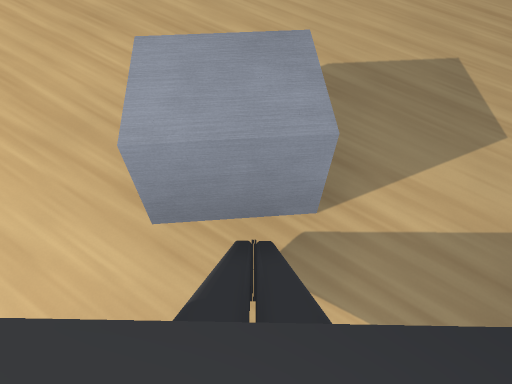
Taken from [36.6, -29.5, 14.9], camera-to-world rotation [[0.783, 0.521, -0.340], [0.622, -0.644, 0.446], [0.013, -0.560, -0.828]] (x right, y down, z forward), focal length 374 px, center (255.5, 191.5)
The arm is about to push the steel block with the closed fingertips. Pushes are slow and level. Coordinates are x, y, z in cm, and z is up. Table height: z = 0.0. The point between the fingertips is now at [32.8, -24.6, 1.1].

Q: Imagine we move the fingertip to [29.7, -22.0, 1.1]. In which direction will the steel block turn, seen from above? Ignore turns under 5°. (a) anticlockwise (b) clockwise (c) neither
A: c
